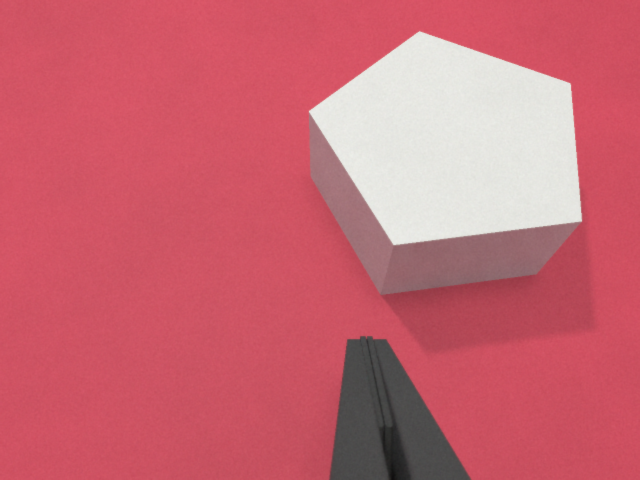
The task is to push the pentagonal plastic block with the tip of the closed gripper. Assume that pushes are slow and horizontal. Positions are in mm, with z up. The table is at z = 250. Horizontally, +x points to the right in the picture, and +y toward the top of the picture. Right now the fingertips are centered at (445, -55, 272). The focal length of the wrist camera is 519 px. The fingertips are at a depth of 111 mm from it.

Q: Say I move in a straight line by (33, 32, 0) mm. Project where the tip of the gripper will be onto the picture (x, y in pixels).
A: (495, 231)

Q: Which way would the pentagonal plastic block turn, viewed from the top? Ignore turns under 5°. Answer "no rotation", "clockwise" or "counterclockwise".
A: counterclockwise

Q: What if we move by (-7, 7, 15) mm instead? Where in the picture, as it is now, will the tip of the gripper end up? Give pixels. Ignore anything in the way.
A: (336, 307)

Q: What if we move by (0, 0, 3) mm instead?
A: (366, 358)

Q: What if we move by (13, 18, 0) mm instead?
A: (420, 284)
